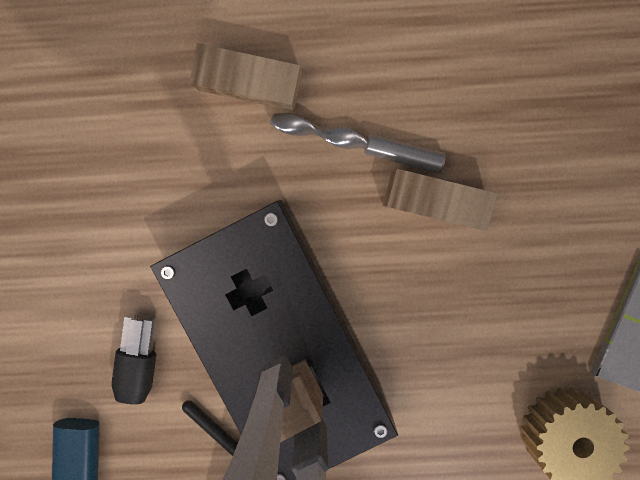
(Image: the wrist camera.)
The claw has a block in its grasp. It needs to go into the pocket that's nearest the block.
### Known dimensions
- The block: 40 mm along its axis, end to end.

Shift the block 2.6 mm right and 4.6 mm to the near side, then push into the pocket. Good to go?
No. That move goes the wrong way. Tilt the block's rear end 2° right and 10° to the far side, pivoting on its tip. Move the block 2.6 mm right and 4.6 mm to the far side. Then push it straight in.
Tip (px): (296, 386)
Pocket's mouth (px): (302, 393)
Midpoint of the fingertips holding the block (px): (293, 397)
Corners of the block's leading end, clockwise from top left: (270, 377), (305, 359), (323, 395), (288, 413)
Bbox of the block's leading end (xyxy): [270, 359, 323, 413]
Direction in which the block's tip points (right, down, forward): [0.02, 0.10, 0.99]
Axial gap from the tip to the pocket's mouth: 5.0 mm
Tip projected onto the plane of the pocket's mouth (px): (297, 381)
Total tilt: 11°
